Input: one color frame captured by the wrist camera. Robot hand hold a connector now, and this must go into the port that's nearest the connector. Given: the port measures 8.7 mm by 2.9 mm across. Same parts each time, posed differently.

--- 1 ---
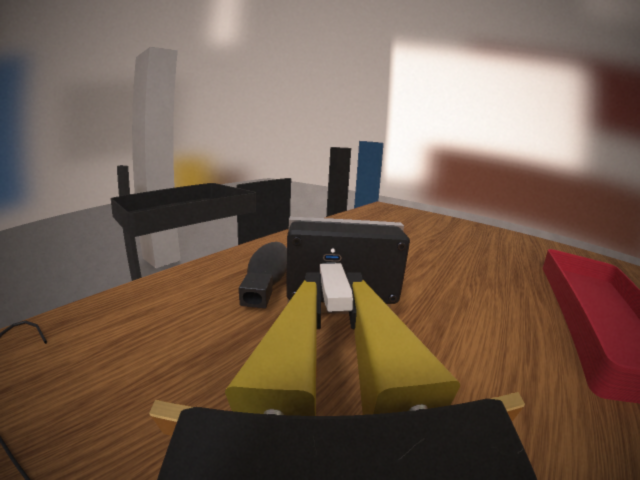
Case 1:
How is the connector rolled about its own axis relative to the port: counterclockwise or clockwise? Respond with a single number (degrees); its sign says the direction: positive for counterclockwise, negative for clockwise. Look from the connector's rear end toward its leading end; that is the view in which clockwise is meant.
+3
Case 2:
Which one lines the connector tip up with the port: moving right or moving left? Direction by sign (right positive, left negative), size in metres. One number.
+0.0020
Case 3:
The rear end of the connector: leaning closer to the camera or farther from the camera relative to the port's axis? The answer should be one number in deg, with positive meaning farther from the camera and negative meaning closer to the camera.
-4
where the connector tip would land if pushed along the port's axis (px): [328, 258]
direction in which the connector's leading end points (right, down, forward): [-0.06, -0.26, 0.96]
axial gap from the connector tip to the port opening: 0.0092 m

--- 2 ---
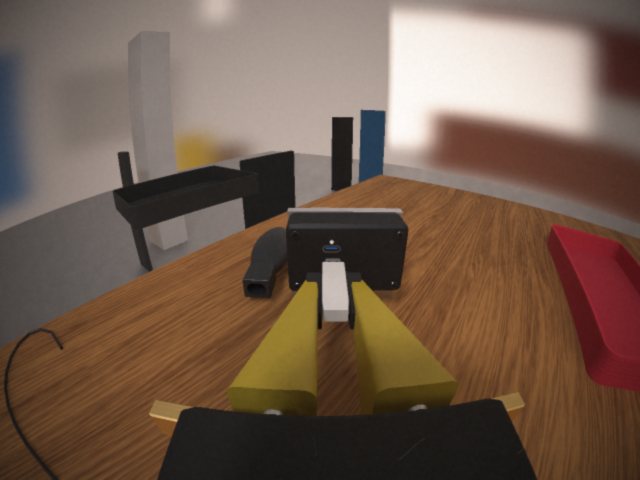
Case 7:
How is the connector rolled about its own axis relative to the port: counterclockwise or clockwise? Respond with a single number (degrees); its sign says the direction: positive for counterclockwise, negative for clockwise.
0
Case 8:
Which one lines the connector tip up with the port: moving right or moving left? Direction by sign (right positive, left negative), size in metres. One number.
-0.0002
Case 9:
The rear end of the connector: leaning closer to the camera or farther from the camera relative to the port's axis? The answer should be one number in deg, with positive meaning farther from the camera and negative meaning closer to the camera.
0
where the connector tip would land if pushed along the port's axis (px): [331, 249]
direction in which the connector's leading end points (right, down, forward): [0.01, -0.42, 0.91]
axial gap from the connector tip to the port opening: 0.0130 m

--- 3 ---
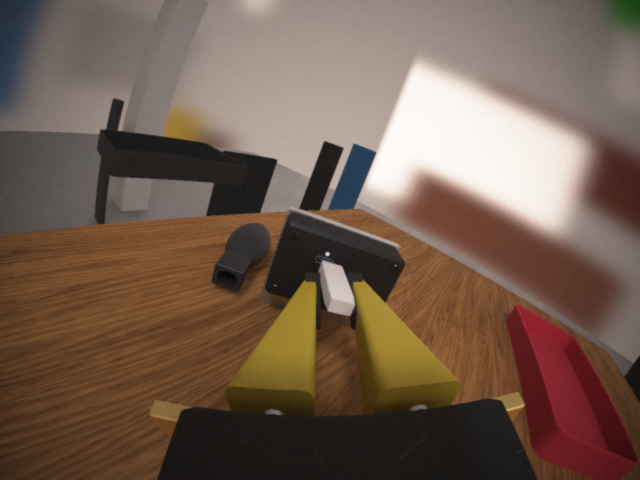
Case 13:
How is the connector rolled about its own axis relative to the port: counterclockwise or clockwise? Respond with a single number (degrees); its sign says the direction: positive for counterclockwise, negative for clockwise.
+2
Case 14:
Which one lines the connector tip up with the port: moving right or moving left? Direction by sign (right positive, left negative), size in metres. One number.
-0.0020
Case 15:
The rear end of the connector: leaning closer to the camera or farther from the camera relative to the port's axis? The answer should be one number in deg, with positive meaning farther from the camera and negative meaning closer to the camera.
-3
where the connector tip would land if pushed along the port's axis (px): [328, 262]
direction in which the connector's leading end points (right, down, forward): [-0.08, -0.31, 0.95]
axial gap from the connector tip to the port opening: 0.0015 m
